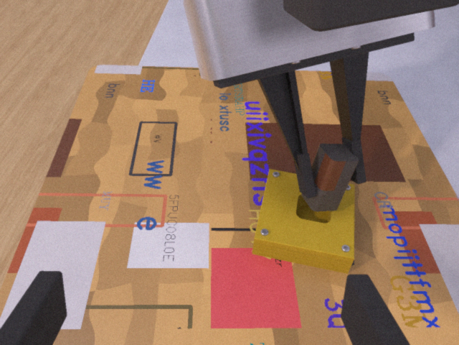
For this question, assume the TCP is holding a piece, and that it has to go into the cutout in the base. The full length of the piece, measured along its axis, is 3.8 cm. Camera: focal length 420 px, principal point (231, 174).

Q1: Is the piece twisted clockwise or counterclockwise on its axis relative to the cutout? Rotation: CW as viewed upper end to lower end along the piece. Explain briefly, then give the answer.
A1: Across its lower end, its midline runs from (306, 201) to (332, 200)
Matched to the cutout, that would run from (304, 197) to (334, 205)
So it's rolled about 28° counterclockwise
Answer: counterclockwise

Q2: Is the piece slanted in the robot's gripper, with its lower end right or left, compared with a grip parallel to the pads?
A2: left

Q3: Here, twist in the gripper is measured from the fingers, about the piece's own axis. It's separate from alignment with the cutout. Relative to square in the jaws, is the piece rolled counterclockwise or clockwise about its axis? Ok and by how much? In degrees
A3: counterclockwise, 3°

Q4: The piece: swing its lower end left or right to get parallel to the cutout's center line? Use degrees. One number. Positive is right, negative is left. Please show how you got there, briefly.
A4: Lower end at (319, 201)
30 mm back along its center line: (334, 163)
If it were straight, that would be at (328, 168)
The difference has a component of 4.1 px right
At about 1.68 px/mm, that's 4.1 / 1.68 = 2.4 mm
Its upper end leans asin(2.4 / 30) = 5° that way, so its lower end points left
Answer: 5

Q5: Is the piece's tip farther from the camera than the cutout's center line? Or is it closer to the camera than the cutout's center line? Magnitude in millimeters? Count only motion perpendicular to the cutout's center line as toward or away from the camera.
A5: farther, 2.7 mm

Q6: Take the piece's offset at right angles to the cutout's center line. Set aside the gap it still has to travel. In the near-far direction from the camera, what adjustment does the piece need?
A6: Move it nearer the camera.

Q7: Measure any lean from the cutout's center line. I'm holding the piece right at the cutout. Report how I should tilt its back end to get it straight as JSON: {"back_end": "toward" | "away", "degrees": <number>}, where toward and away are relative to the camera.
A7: {"back_end": "toward", "degrees": 13}

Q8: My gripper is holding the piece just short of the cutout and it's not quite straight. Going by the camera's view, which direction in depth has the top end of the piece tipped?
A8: Away from the camera

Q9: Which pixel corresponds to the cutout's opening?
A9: (314, 208)

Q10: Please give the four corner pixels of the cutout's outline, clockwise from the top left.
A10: (298, 192), (331, 199), (330, 224), (295, 217)

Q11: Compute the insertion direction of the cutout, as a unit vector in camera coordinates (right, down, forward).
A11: [-0.05, 0.71, 0.70]

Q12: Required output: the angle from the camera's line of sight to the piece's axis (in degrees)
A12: 57°

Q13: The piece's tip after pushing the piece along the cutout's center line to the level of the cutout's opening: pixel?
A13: (317, 206)

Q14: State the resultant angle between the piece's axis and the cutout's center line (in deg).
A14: 14°
